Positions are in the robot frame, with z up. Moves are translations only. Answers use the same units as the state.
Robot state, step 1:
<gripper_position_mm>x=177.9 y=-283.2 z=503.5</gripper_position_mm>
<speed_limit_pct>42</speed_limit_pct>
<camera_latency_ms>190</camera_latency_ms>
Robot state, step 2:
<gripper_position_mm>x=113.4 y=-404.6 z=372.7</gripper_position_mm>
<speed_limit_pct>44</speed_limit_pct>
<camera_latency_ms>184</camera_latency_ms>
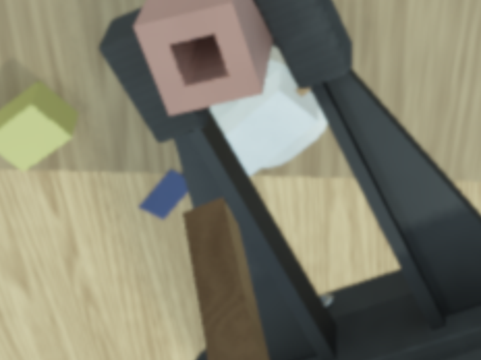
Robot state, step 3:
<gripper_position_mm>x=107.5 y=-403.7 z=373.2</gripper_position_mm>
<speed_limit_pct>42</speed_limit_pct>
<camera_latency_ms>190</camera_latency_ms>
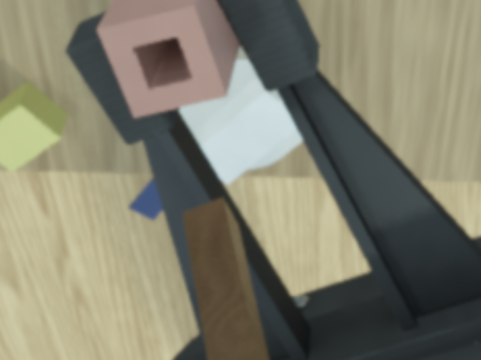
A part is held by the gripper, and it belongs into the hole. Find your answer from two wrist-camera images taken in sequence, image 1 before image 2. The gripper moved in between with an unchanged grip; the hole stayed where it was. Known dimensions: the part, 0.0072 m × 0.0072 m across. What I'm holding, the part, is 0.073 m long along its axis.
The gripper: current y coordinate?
-403.7 mm
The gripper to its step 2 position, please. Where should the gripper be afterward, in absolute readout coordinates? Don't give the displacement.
x=113.4 y=-404.6 z=372.7
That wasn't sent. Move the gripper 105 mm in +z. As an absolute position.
x=107.5 y=-403.7 z=478.2
